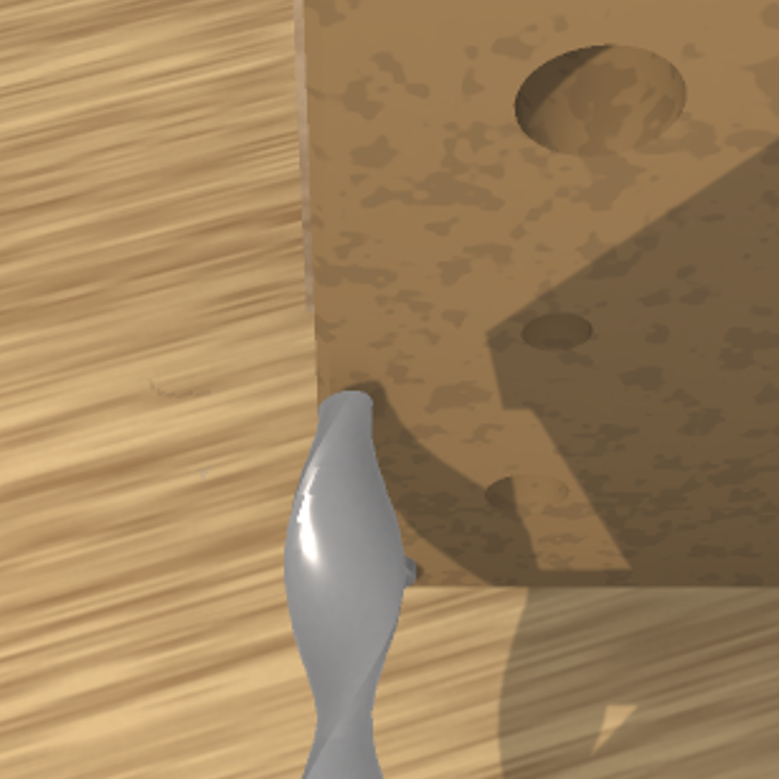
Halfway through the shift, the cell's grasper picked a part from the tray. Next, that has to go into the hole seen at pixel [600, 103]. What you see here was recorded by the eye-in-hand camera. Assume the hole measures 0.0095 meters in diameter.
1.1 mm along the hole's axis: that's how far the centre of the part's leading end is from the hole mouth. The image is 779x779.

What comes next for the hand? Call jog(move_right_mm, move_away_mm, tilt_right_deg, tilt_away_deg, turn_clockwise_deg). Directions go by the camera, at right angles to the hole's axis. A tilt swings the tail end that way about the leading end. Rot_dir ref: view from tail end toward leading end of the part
jog(16.5, -30.6, 1, -13, 0)
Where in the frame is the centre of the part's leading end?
x=345, y=408
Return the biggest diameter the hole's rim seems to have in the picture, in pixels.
173 px
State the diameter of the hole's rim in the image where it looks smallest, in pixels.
110 px
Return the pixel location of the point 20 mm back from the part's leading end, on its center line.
x=344, y=690
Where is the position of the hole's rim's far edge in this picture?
x=595, y=156
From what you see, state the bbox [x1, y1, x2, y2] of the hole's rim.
[514, 45, 686, 156]
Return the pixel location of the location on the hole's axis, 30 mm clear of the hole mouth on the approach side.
x=642, y=600
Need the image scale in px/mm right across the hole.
18.2
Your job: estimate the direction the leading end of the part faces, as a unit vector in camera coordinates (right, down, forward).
[0.00, -0.97, 0.26]
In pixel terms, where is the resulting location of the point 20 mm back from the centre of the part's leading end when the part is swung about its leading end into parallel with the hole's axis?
x=345, y=672
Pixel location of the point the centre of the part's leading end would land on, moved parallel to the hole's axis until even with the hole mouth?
x=345, y=395
